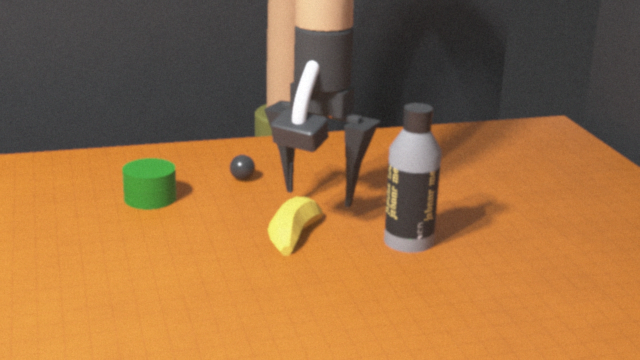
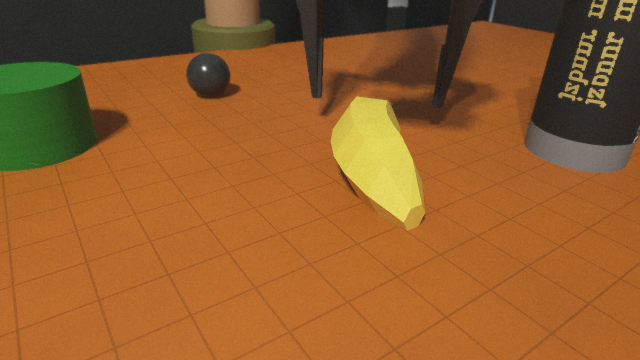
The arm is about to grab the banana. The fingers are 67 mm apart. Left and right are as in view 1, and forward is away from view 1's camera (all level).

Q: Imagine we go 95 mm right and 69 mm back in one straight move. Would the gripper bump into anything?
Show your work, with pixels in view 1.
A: Path of the gripper's tip: (318, 199) to (410, 229)
Height above the table: 16 mm to 16 mm
After 31 mm, a finger hits the bottle at (391, 144).
Answer: Yes
